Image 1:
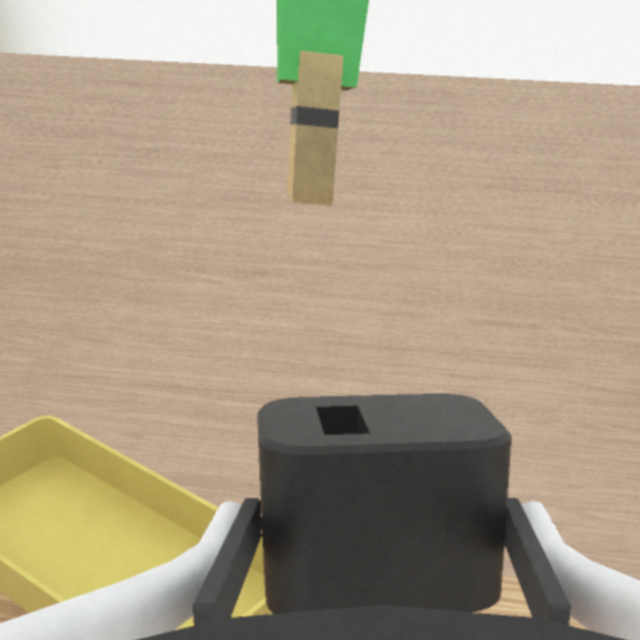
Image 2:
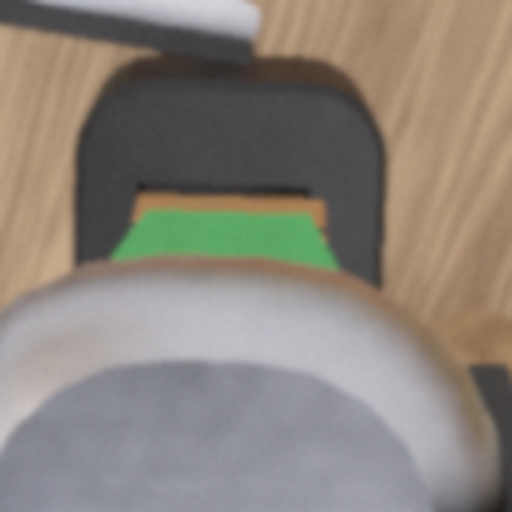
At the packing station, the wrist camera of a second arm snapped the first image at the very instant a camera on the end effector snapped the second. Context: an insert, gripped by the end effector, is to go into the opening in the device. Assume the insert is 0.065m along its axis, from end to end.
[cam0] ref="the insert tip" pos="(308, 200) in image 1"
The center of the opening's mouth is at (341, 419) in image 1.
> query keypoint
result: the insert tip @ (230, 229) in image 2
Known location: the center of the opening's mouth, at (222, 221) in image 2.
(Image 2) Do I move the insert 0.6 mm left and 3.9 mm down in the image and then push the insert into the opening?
Not yet. Tilt the insert's back end 5 deg up in the image, pivoting on its tip. Then make that move, and guide it straight in.

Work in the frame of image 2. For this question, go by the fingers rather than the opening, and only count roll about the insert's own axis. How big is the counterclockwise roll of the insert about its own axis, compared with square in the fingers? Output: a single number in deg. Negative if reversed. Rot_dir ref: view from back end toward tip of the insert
0
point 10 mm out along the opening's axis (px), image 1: (341, 346)
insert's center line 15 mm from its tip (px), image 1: (316, 66)
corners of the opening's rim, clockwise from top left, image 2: (137, 182), (309, 187), (306, 260), (136, 256)
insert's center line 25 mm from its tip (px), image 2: (222, 329)
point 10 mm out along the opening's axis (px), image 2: (222, 242)
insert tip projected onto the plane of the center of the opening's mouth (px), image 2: (229, 173)
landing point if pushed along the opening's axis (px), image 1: (312, 419)

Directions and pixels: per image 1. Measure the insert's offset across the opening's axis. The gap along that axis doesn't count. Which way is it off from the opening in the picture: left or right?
Left

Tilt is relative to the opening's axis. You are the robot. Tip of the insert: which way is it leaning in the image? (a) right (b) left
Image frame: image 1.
b

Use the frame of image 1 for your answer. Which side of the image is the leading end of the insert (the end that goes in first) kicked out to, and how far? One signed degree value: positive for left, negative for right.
5°
